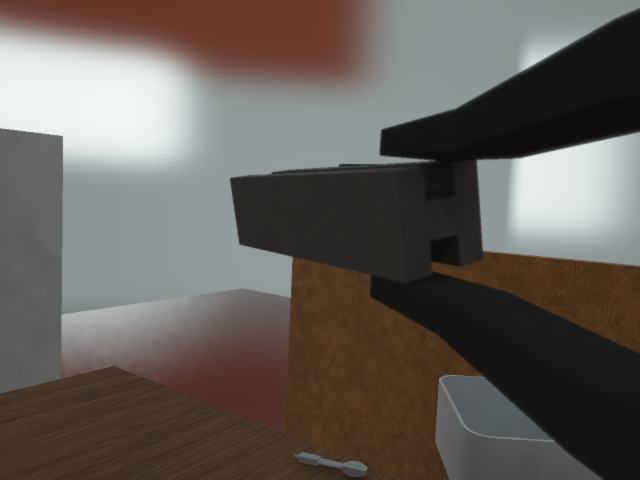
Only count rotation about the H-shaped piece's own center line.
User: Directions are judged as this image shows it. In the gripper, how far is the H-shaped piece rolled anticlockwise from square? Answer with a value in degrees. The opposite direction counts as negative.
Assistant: 11
